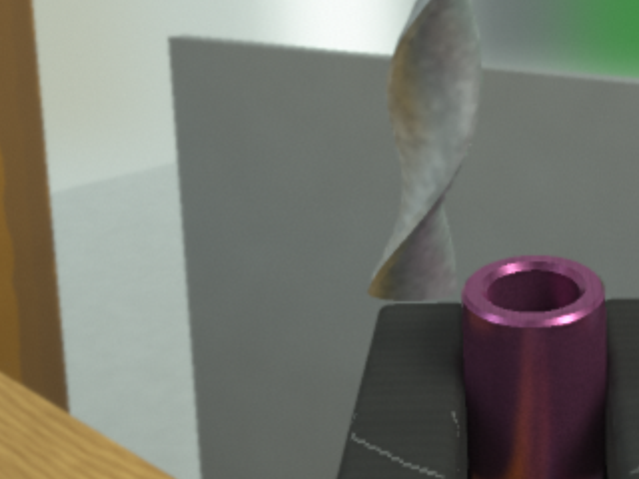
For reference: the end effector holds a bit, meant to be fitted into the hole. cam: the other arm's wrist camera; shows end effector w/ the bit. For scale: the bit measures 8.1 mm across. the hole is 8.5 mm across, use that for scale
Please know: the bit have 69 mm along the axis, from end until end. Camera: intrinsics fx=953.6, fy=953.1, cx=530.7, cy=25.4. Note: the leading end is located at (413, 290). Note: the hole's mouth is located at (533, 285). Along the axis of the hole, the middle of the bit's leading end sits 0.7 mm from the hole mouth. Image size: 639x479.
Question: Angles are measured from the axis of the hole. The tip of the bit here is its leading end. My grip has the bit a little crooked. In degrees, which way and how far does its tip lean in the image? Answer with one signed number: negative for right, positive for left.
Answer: 8°
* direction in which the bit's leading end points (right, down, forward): [-0.12, 0.97, 0.23]
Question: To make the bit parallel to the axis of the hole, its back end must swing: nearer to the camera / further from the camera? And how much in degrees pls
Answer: further, 1 deg
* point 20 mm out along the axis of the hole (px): (528, 72)
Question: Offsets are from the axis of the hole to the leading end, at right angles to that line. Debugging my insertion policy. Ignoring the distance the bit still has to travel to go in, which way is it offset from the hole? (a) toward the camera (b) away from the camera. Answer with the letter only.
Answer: a
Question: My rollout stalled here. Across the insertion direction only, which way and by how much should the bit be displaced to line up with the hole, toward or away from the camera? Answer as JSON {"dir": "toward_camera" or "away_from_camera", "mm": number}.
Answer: {"dir": "away_from_camera", "mm": 1}
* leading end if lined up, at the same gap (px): (533, 278)
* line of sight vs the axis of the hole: 62 deg
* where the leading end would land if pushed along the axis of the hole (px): (413, 297)
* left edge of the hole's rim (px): (486, 288)
